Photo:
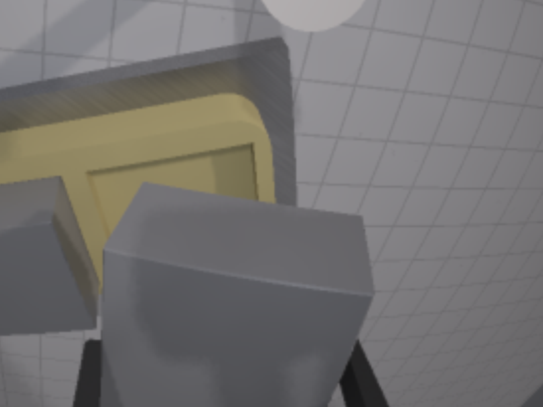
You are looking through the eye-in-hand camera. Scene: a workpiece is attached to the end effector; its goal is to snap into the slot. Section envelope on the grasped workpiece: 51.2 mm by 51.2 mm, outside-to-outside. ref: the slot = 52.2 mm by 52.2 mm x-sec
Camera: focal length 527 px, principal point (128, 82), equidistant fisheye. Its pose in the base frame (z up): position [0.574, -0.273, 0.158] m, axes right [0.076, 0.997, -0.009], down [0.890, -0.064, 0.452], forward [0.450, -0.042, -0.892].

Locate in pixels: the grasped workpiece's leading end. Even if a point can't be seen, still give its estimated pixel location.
(236, 285)

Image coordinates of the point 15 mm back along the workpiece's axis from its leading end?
(227, 325)

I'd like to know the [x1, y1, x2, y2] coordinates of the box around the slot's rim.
[84, 142, 263, 282]

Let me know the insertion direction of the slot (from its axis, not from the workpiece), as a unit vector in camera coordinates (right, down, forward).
[0.01, -0.45, 0.89]

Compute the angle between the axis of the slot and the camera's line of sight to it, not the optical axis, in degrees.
42

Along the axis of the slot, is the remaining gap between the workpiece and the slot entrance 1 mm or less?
No

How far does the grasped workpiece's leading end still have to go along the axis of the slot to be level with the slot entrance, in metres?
0.0437 m

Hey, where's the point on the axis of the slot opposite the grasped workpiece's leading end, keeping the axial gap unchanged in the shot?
(192, 326)

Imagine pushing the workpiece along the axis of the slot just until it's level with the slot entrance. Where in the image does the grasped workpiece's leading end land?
(215, 181)

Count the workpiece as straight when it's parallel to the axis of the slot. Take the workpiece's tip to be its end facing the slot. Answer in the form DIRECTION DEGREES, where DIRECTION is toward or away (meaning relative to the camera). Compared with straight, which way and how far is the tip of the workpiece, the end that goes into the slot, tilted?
away 13

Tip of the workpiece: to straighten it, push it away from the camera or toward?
Toward

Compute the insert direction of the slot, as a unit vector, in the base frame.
[0.00, 0.00, -1.00]

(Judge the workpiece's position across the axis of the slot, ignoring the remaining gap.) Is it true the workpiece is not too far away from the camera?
Yes

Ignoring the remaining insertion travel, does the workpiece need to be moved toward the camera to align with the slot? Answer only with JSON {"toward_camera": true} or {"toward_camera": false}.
{"toward_camera": false}

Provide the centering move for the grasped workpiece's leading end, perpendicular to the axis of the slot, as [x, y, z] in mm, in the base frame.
[15.7, -11.0, 0.0]

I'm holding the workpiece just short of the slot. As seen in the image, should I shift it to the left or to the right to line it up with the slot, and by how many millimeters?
To the left, 12.8 mm

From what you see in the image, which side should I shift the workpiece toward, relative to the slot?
The left

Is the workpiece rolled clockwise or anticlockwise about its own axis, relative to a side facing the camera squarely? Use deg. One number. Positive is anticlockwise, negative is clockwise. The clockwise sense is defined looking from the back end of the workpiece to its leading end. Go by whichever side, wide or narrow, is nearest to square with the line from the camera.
0

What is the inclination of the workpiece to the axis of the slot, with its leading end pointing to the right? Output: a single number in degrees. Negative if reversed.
15

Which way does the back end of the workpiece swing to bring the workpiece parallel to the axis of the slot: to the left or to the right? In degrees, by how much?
15° right

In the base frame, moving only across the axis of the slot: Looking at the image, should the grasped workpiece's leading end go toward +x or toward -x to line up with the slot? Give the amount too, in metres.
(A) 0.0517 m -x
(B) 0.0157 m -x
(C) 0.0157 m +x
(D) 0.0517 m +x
C

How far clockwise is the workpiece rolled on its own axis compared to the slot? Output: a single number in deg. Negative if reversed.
13
